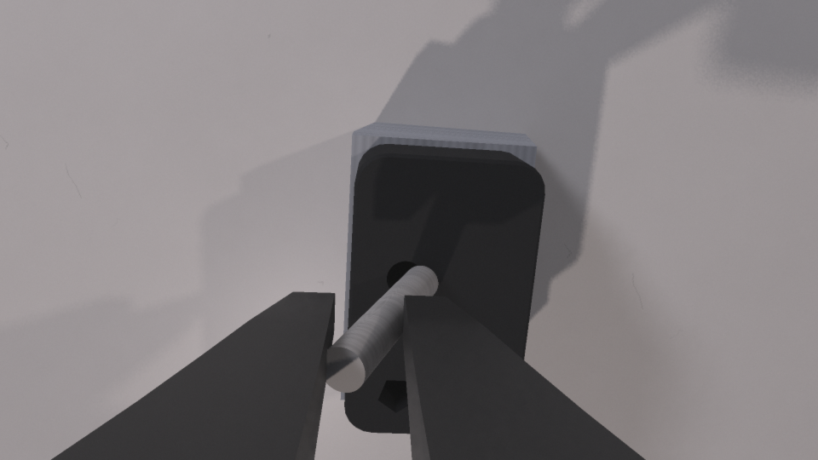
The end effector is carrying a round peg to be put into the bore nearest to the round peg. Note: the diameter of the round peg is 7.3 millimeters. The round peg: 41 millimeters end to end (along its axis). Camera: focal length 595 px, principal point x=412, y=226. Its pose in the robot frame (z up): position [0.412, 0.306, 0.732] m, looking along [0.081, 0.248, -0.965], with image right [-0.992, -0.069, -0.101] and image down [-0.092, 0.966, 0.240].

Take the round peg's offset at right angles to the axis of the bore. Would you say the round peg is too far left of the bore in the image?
No

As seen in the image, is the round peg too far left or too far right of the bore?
Too far right
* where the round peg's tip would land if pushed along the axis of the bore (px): x=421, y=279
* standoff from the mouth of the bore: 1 mm

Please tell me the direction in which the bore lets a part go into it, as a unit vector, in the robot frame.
[0.16, 0.00, -0.99]

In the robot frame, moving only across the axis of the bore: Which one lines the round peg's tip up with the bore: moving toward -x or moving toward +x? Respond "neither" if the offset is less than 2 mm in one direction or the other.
+x

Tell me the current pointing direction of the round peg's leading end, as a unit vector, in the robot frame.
[-0.20, -0.01, -0.98]

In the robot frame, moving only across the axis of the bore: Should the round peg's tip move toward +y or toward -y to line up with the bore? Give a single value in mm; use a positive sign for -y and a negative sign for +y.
0
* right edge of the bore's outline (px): x=423, y=275
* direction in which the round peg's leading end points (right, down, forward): [0.30, -0.23, 0.93]
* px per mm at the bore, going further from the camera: 4.4
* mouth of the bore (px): x=405, y=278
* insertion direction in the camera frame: [-0.06, -0.25, 0.97]
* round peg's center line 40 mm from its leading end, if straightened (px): x=440, y=375

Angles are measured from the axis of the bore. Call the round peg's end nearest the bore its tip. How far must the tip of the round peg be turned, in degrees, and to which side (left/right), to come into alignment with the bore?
20.1 degrees, left

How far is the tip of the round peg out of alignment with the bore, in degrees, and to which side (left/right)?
20.1 degrees, right

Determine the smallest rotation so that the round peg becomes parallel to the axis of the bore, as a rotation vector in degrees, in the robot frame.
[1, -20, 0]

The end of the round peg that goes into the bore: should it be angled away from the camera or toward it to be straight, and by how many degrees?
Toward the camera, 4.1°

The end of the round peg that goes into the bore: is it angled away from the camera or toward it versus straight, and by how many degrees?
Away from the camera, 4.1°

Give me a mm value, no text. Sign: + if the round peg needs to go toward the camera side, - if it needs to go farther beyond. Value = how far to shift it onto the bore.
1

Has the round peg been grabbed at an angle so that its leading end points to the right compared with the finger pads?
yes
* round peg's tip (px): x=421, y=282
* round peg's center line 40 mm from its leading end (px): x=345, y=366
